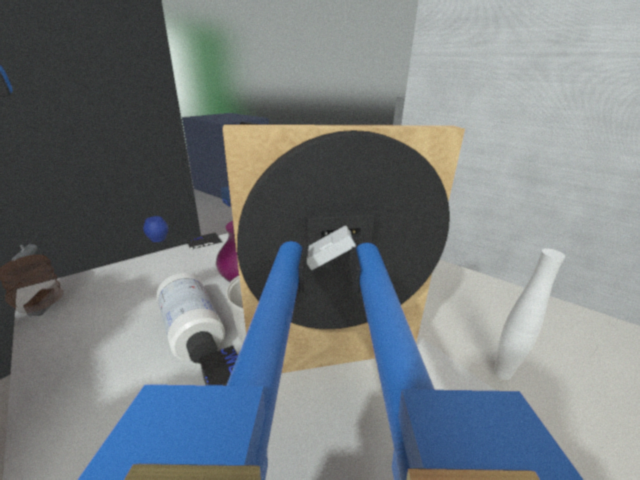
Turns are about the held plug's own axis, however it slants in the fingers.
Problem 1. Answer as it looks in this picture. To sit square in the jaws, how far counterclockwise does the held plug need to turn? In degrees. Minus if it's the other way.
-32

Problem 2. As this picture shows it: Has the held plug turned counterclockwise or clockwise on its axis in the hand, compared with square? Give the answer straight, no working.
Counterclockwise
